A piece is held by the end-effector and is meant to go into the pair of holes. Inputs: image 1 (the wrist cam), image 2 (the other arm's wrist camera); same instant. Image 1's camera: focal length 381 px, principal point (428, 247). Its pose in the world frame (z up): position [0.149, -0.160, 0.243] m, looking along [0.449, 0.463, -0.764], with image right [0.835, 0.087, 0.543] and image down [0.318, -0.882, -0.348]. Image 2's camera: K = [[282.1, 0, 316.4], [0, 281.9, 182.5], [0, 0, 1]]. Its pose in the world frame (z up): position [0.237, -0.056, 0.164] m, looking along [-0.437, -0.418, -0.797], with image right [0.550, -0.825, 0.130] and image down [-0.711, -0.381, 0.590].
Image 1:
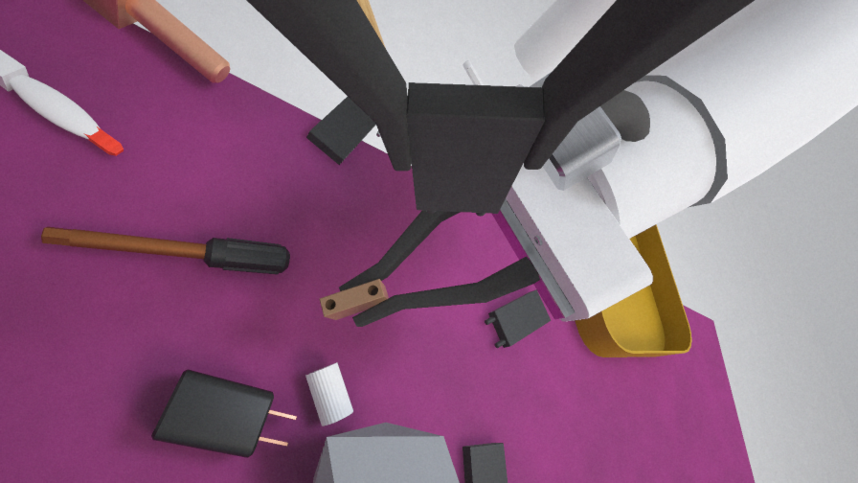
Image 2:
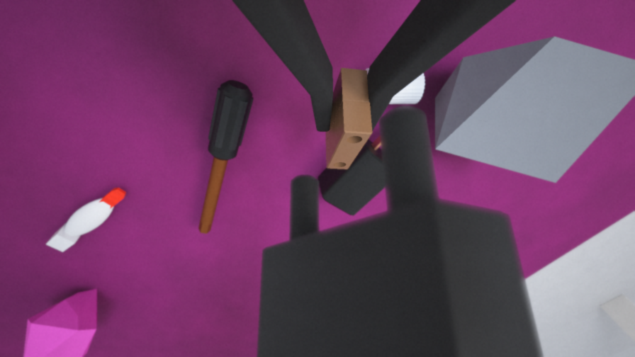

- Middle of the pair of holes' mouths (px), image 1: (351, 297)
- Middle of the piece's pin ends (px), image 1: (455, 210)
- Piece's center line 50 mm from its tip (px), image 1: (466, 151)
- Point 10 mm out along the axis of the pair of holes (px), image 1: (347, 294)
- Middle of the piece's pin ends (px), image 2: (341, 154)
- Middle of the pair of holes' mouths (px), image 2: (346, 153)
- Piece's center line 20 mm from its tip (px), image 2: (349, 326)
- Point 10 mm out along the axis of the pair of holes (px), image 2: (347, 180)
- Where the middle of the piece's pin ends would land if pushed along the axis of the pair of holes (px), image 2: (335, 1)
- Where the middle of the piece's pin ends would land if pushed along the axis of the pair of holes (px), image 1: (452, 229)
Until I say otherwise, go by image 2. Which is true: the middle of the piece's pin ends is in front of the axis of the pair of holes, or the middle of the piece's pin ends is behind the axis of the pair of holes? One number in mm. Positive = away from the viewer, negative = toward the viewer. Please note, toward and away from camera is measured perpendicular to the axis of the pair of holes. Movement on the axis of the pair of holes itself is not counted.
-57
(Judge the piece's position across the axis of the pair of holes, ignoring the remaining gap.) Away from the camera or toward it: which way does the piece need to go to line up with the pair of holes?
away
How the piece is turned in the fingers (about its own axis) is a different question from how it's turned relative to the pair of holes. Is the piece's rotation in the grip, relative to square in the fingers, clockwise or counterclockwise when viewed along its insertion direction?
Clockwise
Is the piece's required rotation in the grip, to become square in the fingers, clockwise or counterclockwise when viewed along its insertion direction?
Counterclockwise
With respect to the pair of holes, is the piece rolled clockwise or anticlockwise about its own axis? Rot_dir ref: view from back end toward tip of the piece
Clockwise
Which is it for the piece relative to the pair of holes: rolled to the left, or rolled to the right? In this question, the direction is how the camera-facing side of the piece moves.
Right
